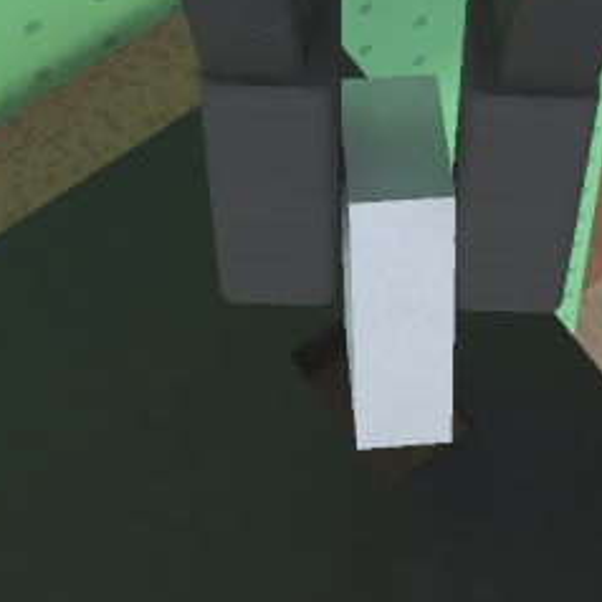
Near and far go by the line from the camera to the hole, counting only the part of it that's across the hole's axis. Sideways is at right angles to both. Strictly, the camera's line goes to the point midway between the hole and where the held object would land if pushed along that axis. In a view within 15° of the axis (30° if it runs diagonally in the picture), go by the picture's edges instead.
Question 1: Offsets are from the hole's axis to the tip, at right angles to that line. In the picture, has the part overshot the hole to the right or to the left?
It has overshot to the right.
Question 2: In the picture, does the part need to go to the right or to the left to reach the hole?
It needs to go to the left.
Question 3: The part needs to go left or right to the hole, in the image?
Left
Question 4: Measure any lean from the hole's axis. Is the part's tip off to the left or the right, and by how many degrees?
The left, 14°
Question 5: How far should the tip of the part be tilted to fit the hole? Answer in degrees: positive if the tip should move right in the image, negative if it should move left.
+14°
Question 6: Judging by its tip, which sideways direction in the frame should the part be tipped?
Right
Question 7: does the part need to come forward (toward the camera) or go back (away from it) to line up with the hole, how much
back, 3.9 mm
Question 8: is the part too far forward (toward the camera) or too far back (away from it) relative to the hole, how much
too far forward, 3.9 mm
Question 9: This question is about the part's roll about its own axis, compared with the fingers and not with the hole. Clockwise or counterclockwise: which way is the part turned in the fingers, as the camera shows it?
counterclockwise
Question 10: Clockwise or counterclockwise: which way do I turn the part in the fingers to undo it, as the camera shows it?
clockwise
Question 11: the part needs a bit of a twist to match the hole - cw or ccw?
ccw
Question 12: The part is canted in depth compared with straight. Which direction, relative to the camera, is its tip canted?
Toward the camera
